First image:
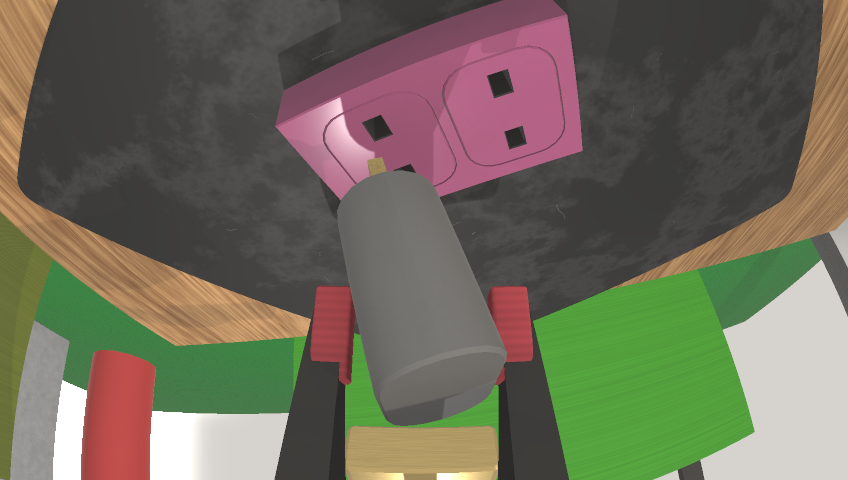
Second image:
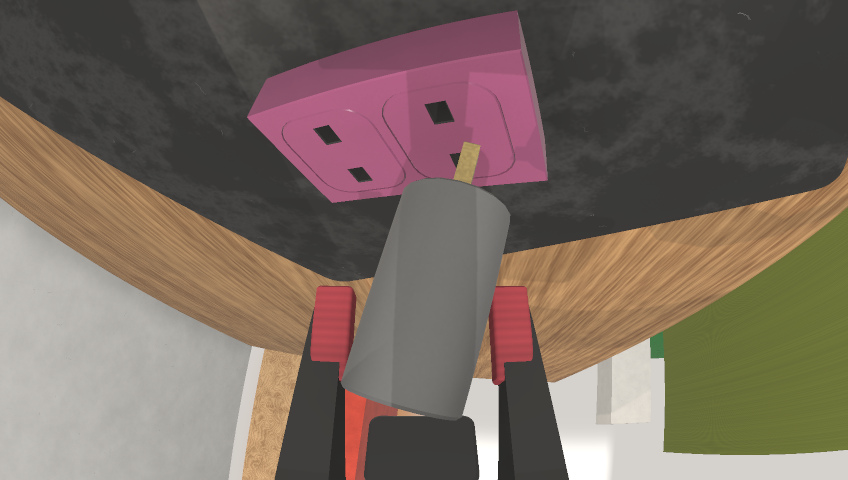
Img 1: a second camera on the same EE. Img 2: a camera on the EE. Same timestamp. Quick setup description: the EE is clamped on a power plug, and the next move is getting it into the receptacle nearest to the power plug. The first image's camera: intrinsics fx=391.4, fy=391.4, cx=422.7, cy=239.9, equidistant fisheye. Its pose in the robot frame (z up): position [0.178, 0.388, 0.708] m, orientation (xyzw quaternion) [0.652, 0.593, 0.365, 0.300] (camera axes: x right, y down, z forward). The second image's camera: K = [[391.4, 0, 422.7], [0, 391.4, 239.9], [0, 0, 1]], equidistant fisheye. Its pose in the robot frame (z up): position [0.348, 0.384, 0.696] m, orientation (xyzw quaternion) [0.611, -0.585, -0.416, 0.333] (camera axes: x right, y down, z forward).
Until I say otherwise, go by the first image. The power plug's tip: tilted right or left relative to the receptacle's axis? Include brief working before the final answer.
Tip at (379, 195)
50 mm back along its center line: (428, 353)
If it were straight, that would be at (393, 367)
The difference has a component of 35.5 px right
At about 4.58 px/mm, that's 35.5 / 4.58 = 7.8 mm
Its back end leans asin(7.8 / 50) = 9° that way, so its tip points left
Final answer: left
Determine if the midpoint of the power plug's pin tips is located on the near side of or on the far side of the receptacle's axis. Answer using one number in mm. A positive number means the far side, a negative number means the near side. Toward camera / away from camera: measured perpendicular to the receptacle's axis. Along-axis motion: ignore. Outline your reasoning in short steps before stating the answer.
The first image: tip at (379, 195), receptacle at (393, 153)
The second image: tip at (467, 172), receptacle at (451, 138)
Let g be the gap along the axis, d the offset away from the first image's camera, and s the offset to the right in the first image
s ≈ -5.1 mm
In the first image it looks 11.8 mm out along the axis: 0.68 g + 0.73 d + 0.02 s = 11.8
In the second image it looks 8.5 mm out along the axis: 0.76 g - 0.65 d = 8.5
Solving: g = 14.0 mm, d = 3.3 mm
Final answer: +3.3
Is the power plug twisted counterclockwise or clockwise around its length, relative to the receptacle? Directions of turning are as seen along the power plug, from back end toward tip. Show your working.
Across its tip, its midline runs from (372, 197) to (386, 194)
Matched to the receptacle, that would run from (373, 198) to (385, 192)
So it's rolled about 21° clockwise
Final answer: clockwise
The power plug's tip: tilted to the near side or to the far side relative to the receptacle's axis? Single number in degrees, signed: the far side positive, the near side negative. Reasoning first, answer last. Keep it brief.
If it were straight, the power plug would be seen about 49° from end-on
It's seen about 44° from end-on
Its back end leans 49 - 44 = 5° to the near side, so its tip points to the far side
Final answer: +5
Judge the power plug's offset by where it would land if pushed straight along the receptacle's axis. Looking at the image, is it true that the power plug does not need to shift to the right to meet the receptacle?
No
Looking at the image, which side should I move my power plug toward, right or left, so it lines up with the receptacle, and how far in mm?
Right, 5.1 mm
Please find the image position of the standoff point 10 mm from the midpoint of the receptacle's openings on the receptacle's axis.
(395, 176)
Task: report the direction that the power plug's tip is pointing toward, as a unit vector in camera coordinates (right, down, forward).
[-0.27, -0.74, 0.61]
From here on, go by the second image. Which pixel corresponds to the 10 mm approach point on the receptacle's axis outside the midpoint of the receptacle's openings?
(449, 165)
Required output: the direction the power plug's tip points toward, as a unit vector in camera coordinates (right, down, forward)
[0.27, -0.90, 0.33]
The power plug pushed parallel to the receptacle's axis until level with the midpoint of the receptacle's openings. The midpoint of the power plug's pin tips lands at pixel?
(470, 133)
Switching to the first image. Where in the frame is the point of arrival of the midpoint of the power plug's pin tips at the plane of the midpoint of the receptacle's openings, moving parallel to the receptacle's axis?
(377, 162)
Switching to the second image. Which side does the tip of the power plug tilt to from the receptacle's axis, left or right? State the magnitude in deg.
right, 9°
